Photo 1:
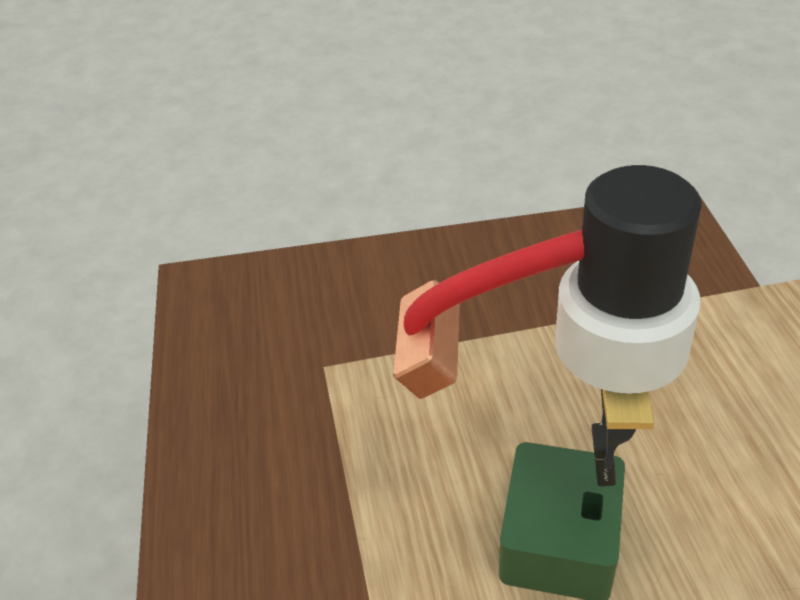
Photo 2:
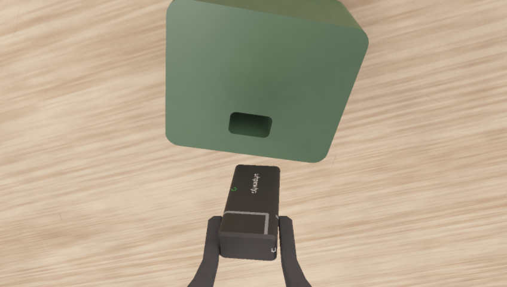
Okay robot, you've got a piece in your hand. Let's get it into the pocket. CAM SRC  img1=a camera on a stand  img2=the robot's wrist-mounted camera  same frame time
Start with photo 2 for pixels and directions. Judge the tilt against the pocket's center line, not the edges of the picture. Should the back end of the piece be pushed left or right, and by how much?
Right, 5.0°
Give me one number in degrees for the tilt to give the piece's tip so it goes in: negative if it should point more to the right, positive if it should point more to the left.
+5.0°
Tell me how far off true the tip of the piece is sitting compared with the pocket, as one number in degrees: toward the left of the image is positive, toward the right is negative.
-5.0°
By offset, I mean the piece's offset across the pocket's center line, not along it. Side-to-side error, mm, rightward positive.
4 mm
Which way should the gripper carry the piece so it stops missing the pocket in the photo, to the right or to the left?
It should carry it to the left.
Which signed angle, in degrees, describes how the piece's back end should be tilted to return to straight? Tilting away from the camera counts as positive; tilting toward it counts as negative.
+9.1°
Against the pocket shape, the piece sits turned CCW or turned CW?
CCW
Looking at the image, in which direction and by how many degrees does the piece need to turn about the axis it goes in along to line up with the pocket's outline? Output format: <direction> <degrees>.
clockwise 9.8
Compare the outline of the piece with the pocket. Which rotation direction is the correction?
Clockwise
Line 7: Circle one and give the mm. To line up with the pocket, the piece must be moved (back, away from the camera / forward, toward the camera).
Forward, toward the camera, 6 mm
